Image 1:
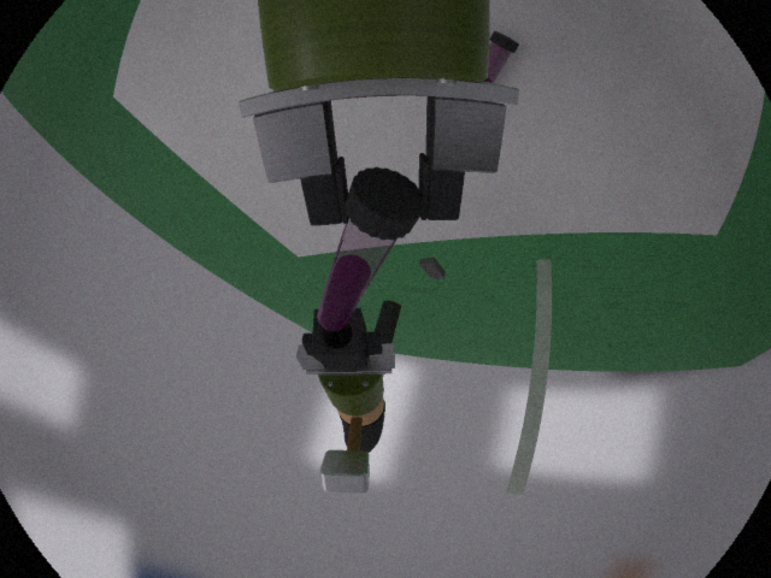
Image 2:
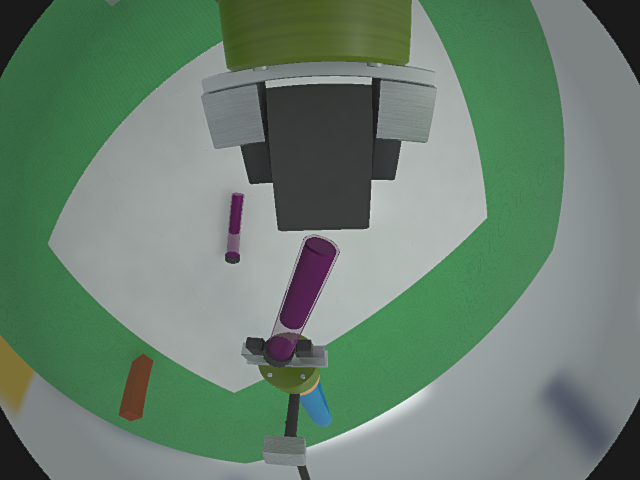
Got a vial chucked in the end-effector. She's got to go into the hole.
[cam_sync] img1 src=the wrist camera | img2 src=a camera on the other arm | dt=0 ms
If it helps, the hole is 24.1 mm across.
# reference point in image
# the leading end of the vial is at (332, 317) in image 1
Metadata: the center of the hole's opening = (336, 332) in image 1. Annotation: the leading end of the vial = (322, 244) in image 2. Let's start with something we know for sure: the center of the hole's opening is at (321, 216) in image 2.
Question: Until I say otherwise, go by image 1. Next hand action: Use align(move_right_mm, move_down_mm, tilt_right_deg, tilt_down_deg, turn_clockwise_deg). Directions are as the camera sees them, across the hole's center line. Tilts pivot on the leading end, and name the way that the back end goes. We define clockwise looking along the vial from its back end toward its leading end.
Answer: align(0.1, 6.0, -21, 2, 0)
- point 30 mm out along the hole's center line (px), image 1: (328, 320)
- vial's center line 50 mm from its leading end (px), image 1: (346, 284)
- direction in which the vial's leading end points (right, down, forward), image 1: [-0.32, 0.44, 0.84]
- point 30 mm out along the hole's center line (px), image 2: (322, 267)
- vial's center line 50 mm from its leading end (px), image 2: (297, 304)
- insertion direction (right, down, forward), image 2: [-0.03, -0.89, -0.46]
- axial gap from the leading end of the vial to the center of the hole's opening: 18.7 mm
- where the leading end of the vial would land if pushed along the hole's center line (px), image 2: (321, 212)
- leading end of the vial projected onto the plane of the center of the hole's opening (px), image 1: (337, 325)
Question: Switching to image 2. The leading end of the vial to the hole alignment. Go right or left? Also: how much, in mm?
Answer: right, 0.1 mm
